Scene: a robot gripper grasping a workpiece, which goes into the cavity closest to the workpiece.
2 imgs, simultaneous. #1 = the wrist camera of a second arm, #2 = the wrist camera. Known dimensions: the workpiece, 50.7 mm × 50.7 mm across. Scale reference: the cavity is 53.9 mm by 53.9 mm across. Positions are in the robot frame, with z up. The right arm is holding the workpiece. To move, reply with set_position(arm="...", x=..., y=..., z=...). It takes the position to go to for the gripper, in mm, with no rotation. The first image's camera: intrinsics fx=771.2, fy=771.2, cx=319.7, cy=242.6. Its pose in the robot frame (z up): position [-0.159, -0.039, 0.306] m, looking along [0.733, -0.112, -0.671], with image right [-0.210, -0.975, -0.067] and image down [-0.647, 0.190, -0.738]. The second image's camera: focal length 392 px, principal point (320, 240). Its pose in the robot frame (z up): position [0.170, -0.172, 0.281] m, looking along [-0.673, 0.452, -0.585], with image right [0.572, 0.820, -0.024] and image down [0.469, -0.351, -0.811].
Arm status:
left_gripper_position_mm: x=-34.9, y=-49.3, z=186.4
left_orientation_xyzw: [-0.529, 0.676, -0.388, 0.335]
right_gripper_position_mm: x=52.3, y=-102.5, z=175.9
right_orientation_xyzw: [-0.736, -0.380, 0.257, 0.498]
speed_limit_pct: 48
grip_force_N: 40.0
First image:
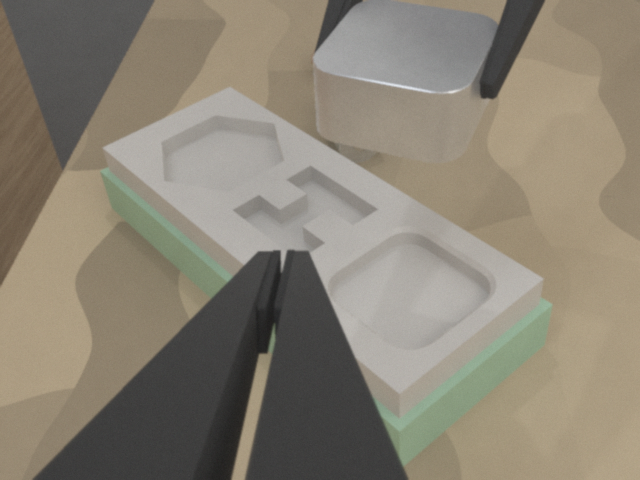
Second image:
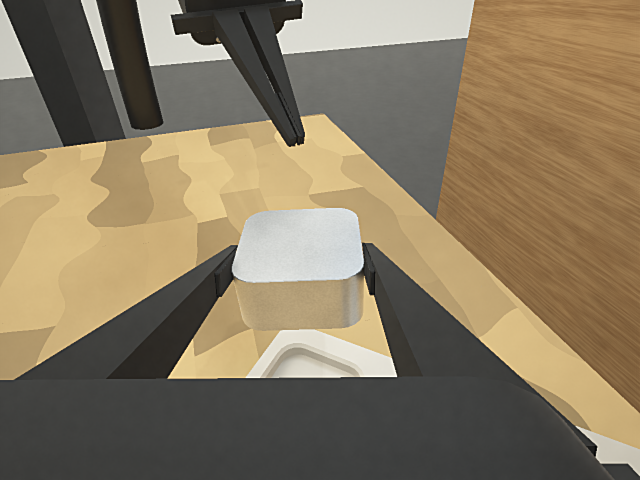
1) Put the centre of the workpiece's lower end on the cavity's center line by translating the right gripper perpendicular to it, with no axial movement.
set_position(arm="right", x=49.5, y=-103.7, z=175.9)

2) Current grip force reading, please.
40.0 N
